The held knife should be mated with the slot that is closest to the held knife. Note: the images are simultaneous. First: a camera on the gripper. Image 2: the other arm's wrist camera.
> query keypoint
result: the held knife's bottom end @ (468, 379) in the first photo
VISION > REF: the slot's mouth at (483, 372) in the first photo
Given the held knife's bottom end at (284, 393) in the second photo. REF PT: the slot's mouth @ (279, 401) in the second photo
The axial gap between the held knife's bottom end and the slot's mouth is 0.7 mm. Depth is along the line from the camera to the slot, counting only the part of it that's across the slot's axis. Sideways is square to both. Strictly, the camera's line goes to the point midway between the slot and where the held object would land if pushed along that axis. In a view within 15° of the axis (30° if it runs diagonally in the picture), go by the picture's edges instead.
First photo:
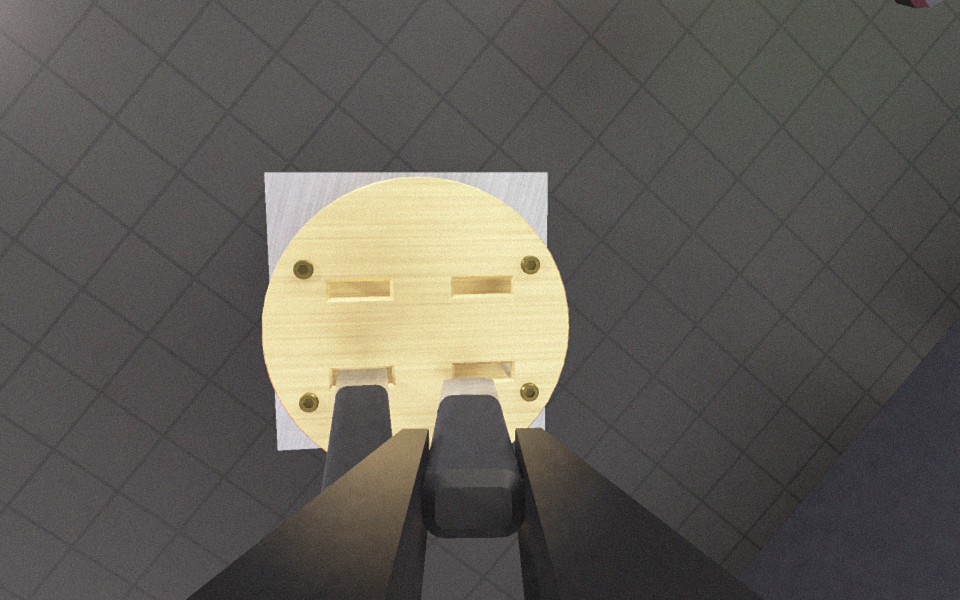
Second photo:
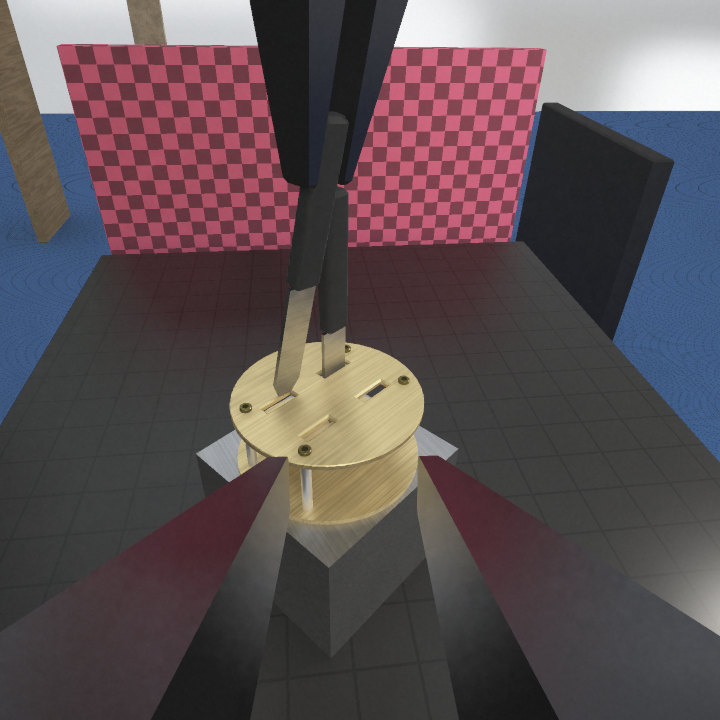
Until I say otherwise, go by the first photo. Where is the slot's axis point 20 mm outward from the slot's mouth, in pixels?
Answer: (494, 389)

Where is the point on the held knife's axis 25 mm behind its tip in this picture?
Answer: (468, 390)

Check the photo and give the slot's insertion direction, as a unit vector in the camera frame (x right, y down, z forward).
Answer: [-0.15, -0.15, 0.98]

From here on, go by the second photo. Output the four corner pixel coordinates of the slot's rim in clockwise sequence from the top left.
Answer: (260, 407), (289, 390), (296, 394), (267, 412)

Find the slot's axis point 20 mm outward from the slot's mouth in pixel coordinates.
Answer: (276, 368)

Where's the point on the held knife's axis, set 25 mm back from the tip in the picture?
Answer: (291, 353)

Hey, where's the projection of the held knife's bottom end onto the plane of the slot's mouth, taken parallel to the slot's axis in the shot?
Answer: (284, 394)

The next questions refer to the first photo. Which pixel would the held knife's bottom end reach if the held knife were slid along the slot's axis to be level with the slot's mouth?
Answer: (468, 378)

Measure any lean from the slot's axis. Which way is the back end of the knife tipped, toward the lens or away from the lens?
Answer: Toward the lens

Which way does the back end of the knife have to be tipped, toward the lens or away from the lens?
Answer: Away from the lens

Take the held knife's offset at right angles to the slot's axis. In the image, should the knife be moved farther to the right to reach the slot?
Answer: Yes

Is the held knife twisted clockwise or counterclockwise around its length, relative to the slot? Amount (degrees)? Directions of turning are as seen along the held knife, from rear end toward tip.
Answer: 1° clockwise

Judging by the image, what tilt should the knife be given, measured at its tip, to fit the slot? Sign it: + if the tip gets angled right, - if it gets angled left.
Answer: -3°
